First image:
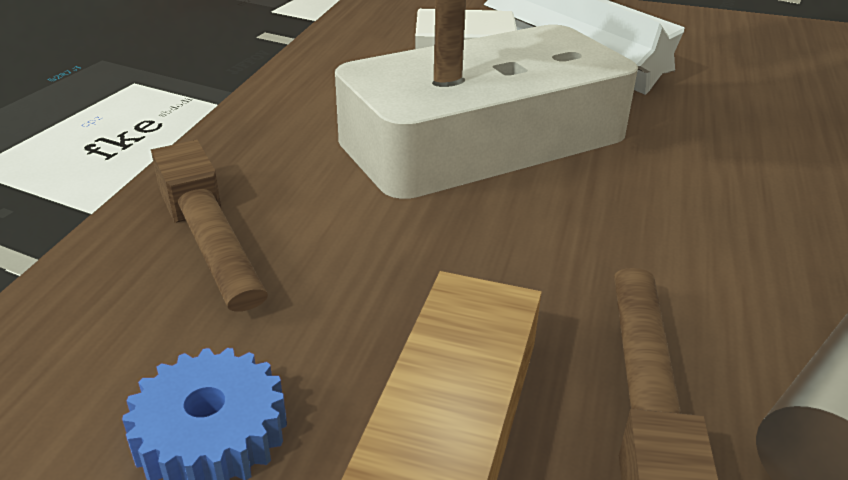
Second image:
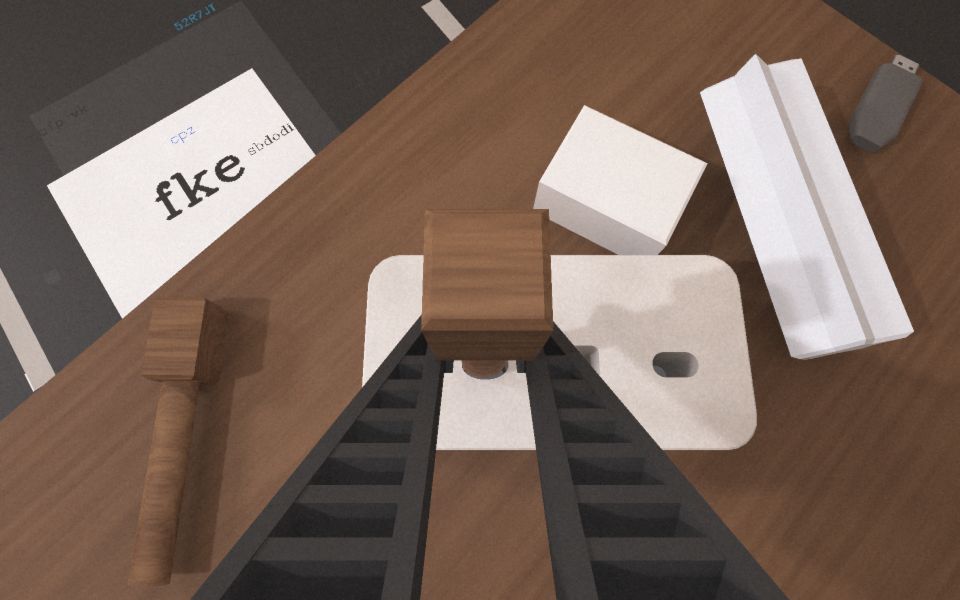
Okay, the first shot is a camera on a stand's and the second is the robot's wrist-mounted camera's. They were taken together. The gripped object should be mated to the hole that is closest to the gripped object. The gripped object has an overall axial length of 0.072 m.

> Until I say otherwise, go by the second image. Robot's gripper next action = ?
It's lined up and straight, so slide it straight in.
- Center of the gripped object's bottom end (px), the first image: (447, 77)
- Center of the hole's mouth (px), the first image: (448, 81)
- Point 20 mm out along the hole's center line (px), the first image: (451, 18)
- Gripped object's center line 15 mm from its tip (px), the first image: (449, 30)
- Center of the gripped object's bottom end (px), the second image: (483, 364)
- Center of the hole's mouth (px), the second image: (485, 364)
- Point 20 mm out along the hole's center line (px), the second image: (486, 349)
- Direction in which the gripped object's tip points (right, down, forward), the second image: [0.00, 0.27, 0.96]
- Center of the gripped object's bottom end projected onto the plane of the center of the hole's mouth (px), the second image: (483, 365)
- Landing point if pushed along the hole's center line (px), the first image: (447, 82)
